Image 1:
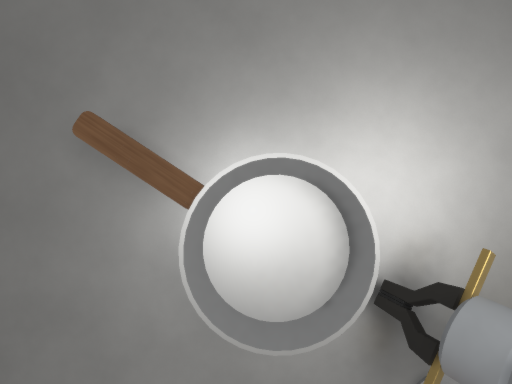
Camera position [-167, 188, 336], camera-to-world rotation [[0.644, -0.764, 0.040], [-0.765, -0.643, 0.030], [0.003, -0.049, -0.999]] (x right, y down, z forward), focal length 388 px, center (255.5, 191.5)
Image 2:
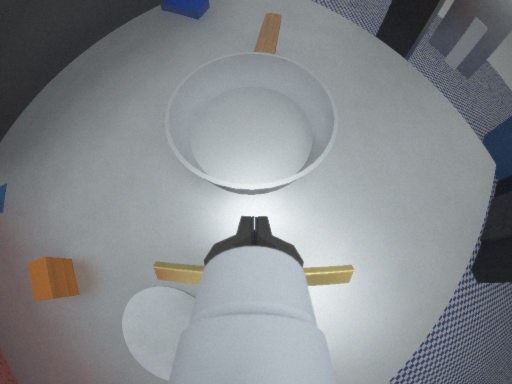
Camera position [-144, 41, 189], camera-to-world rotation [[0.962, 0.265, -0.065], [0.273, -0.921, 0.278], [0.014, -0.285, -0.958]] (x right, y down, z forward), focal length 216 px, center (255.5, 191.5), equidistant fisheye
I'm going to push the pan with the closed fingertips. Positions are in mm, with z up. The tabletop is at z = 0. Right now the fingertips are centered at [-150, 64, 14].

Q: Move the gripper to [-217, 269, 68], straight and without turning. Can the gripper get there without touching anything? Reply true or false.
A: false

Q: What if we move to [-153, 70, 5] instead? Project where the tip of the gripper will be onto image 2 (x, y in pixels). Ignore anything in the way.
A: [252, 218]

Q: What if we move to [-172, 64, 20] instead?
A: [227, 216]
